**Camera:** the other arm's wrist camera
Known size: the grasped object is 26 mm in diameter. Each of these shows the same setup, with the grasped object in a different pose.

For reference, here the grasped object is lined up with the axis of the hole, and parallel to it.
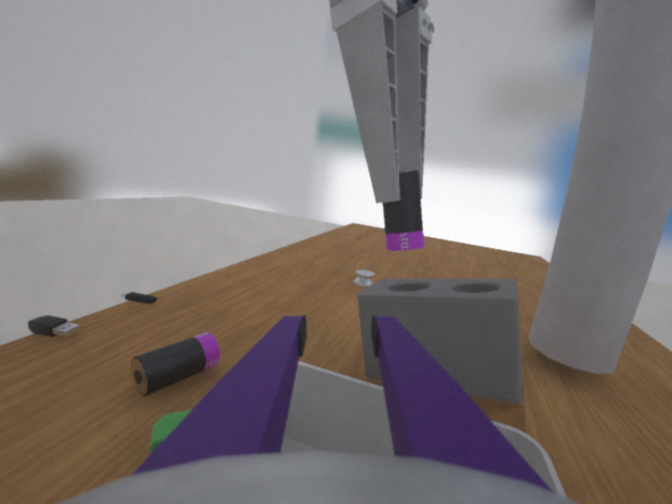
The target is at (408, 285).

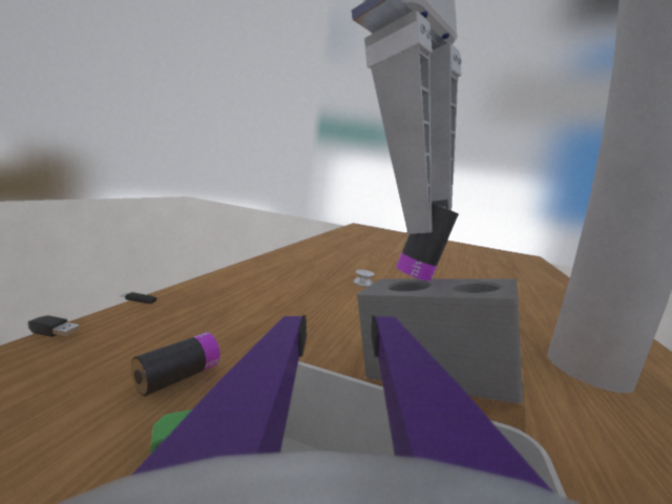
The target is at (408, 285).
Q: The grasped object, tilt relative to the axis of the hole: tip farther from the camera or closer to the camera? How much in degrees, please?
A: farther, 1°
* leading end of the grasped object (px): (413, 273)
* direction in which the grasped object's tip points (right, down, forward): [-0.33, 0.92, 0.20]

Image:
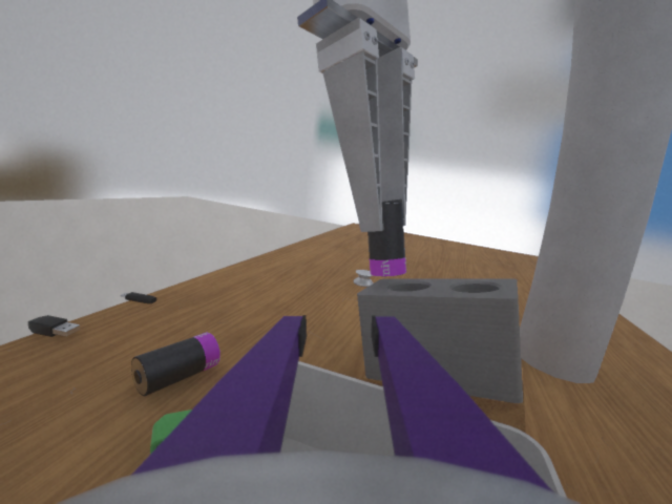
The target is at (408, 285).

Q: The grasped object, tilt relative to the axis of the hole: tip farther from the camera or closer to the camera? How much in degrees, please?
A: closer, 1°
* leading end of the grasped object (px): (388, 273)
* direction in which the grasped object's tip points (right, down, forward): [0.07, 0.99, 0.10]

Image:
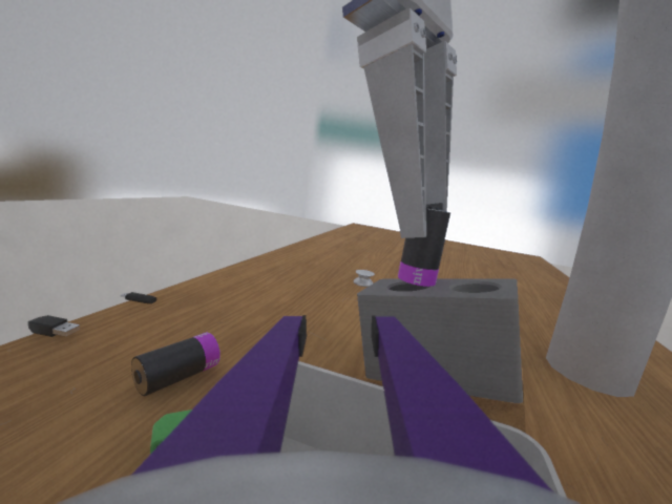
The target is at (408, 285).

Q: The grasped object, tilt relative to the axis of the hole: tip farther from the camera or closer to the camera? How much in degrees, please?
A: farther, 2°
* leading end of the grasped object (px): (416, 280)
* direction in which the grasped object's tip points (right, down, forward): [-0.15, 0.97, 0.20]

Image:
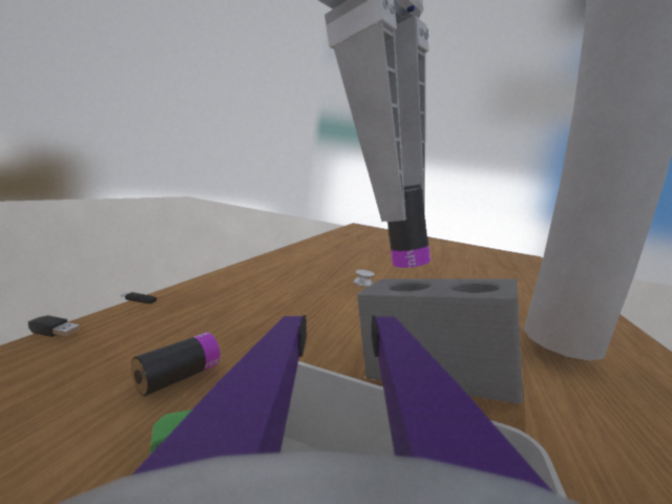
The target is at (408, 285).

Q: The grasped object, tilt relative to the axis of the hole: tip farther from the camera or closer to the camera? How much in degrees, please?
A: farther, 5°
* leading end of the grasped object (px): (411, 262)
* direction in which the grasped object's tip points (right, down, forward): [0.16, 0.97, 0.18]

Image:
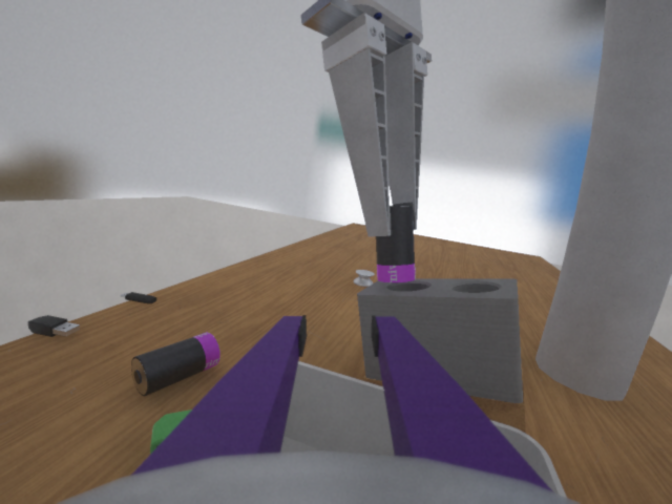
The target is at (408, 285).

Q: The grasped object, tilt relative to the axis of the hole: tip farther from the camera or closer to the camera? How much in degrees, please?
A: closer, 3°
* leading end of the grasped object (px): (396, 279)
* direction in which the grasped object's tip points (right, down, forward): [0.05, 1.00, 0.07]

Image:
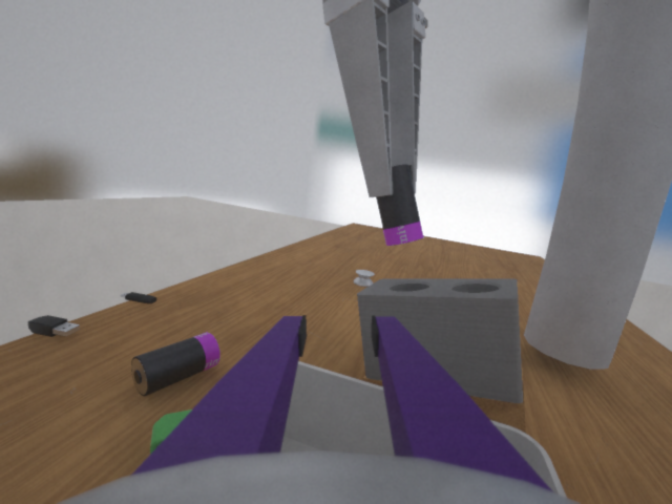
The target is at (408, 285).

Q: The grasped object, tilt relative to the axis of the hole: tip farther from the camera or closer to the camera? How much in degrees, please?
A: closer, 1°
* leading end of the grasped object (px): (405, 241)
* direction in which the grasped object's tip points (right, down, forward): [0.23, 0.97, 0.07]

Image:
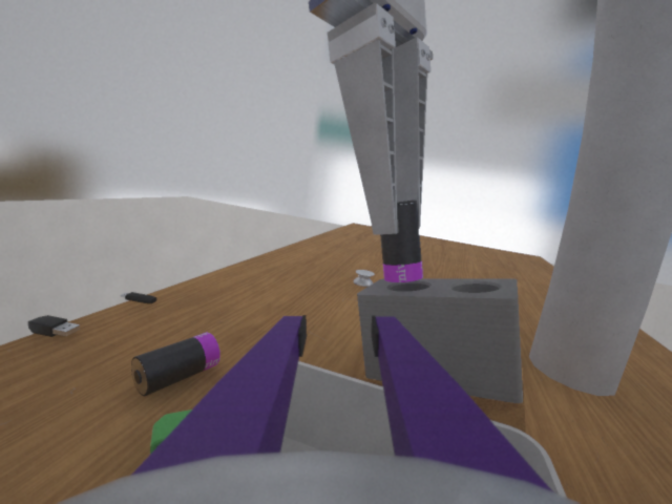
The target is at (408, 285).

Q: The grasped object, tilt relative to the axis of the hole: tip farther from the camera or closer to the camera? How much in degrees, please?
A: 0°
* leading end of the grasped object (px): (403, 278)
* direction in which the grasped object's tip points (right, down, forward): [0.11, 0.99, 0.10]
